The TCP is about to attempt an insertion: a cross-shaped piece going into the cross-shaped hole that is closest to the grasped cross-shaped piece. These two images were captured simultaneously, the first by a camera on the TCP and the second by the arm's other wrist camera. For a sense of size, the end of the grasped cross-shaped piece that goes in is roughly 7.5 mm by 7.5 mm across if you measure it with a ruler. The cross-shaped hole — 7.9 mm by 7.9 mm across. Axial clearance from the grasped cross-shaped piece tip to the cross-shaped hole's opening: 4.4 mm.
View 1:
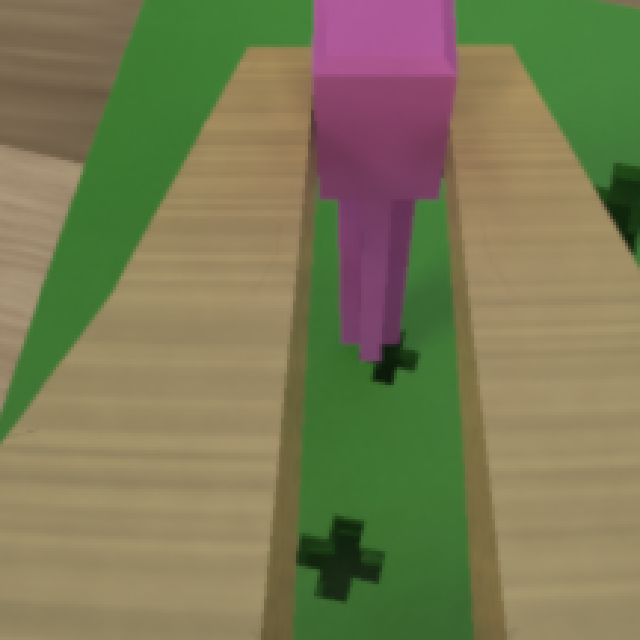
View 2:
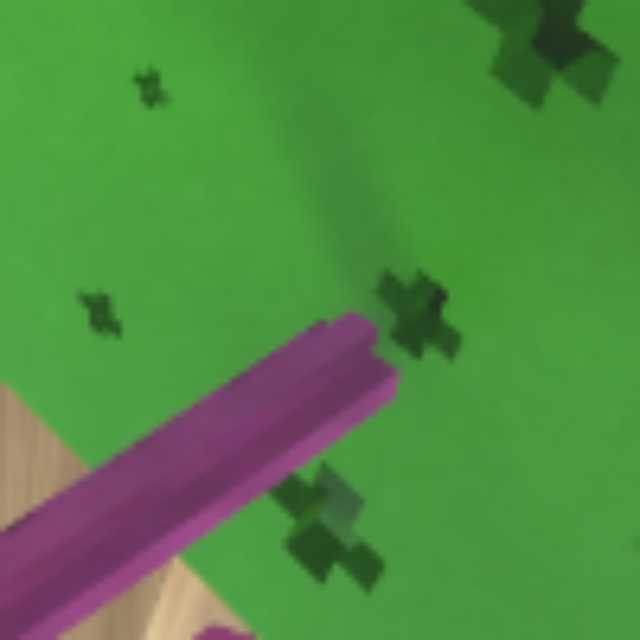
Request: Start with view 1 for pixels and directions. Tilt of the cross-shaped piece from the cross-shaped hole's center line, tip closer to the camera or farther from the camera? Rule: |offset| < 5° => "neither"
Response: neither
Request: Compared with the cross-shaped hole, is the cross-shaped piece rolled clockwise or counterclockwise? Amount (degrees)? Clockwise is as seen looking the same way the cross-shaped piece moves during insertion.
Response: 13° counterclockwise
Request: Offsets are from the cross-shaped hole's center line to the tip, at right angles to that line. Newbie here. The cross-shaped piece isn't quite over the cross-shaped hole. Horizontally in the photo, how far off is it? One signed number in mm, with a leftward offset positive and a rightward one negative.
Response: +2.4 mm
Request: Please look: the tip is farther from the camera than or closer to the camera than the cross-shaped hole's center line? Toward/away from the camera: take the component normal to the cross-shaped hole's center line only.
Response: farther
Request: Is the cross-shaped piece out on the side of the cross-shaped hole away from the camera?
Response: Yes
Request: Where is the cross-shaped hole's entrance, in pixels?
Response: [388, 355]
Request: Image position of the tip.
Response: [369, 334]
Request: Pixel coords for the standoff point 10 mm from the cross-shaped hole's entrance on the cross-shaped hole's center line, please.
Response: [388, 334]
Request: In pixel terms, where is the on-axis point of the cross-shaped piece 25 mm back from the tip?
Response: [372, 267]
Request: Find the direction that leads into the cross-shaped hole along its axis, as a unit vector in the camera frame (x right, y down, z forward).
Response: [0.01, 0.50, 0.87]
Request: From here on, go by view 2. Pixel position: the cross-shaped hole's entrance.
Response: [418, 315]
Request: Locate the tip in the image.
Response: [359, 357]
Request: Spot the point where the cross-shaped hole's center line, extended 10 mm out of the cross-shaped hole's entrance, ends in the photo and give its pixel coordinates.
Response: [330, 381]
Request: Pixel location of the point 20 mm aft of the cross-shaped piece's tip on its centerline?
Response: [165, 491]
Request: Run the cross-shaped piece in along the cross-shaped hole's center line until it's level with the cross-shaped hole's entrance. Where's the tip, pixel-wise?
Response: [397, 329]
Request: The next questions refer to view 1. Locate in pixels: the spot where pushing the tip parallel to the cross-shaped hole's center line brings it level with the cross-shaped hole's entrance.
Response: [370, 343]
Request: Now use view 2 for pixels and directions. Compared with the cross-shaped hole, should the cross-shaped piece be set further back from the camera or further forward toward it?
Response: Further forward
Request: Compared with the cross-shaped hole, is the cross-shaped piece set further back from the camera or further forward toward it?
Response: Further back
